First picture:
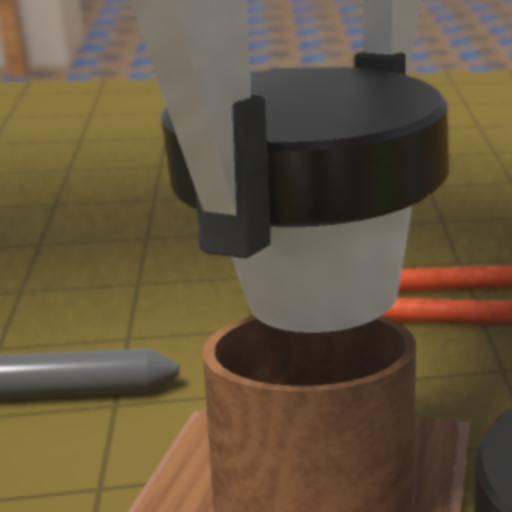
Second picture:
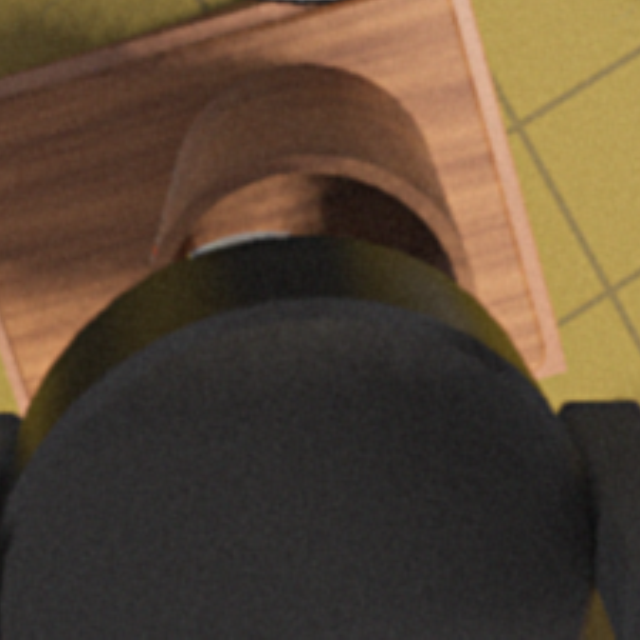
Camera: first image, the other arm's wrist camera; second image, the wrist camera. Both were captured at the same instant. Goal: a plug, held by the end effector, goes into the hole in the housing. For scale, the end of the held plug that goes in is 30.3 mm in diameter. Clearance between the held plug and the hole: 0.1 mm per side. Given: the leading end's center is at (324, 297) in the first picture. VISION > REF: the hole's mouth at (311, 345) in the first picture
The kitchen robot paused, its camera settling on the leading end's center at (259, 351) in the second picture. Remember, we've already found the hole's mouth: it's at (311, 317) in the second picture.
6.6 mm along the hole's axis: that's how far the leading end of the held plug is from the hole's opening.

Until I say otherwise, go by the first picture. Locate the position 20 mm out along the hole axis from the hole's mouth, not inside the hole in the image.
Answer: (308, 228)
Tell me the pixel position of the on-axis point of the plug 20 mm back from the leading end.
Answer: (314, 184)
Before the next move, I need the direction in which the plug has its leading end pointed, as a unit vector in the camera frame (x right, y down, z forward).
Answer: [-0.01, 0.90, 0.44]
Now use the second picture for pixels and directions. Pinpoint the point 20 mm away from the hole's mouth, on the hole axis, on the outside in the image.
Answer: (316, 429)
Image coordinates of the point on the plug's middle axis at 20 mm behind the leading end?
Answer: (282, 478)
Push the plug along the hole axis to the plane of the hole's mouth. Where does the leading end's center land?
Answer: (261, 319)
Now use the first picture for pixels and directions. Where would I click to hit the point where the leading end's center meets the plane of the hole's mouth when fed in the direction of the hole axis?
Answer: (325, 334)
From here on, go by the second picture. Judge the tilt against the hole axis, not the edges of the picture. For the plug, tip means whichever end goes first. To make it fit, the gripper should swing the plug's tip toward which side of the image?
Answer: Right
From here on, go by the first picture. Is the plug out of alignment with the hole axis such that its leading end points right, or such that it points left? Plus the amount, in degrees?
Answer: 3° right
